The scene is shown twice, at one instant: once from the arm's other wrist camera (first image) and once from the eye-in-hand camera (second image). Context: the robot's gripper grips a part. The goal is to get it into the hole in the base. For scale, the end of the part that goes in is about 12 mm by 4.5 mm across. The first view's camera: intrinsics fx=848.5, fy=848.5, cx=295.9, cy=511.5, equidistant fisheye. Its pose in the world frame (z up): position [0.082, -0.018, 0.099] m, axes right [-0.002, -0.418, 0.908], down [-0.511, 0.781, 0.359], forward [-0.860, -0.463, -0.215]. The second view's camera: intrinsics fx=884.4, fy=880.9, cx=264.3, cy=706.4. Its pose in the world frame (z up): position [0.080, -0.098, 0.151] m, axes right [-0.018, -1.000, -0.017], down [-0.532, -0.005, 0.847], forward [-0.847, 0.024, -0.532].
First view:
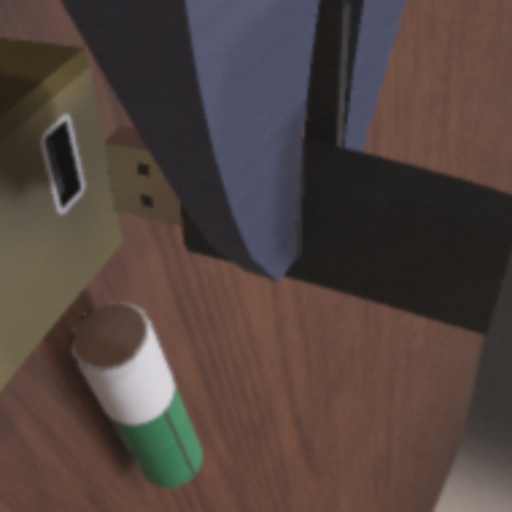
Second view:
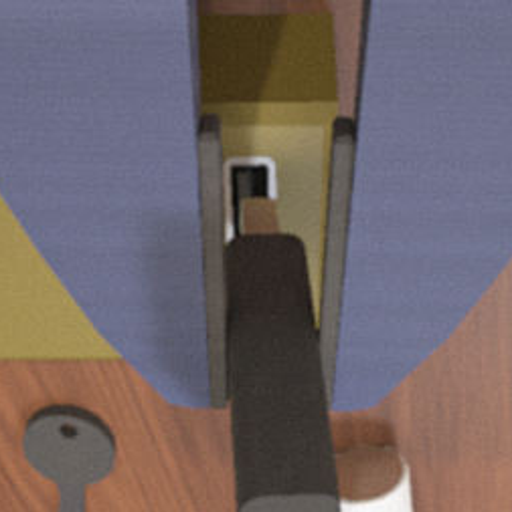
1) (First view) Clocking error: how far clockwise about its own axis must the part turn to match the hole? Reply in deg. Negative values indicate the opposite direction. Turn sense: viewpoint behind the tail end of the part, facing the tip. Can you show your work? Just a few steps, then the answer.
Across its tip, its midline runs from x=111, y=132 to x=120, y=202
Matched to the hole, that would run from x=110, y=133 to x=121, y=201
So it's rolled about 2° clockwise
=> -2
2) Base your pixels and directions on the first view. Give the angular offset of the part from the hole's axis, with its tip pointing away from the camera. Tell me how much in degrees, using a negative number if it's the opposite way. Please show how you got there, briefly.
If it were straight, the part would be seen about 59° from end-on
It's seen about 63° from end-on
Its tail end leans 63 - 59 = 4° further from the camera, so its tip points nearer to the camera
=> -4
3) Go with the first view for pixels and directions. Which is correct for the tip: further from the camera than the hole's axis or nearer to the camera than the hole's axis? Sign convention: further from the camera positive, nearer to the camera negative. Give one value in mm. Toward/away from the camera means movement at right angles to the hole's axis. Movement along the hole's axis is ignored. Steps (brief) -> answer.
The first view: tip at x=116, y=168, hole at x=63, y=165
The second view: tip at x=258, y=243, hole at x=250, y=212
Let g be the gap along the axis, d the offset away from the first view's camera, and s the offset downward in the first view
s ≈ -1.2 mm
In the first view it looks 7.1 mm out along the axis: 0.82 g + 0.57 d = 7.1
In the second view it looks 1.2 mm across the axis (right is positive): 0.79 d - 0.61 s = 1.2
Solving: g = 8.2 mm, d = 0.6 mm
=> 0.6
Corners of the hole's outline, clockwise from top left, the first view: x=43, y=138, x=66, y=118, x=81, y=189, x=61, y=210
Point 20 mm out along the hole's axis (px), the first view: x=186, y=194
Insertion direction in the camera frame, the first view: [-0.91, -0.36, 0.21]
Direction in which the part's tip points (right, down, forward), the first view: [-0.94, -0.31, 0.15]
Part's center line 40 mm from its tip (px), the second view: x=279, y=460
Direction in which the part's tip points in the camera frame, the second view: [-0.06, -0.86, 0.50]
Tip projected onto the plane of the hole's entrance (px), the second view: x=259, y=209
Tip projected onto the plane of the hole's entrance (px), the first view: x=68, y=157
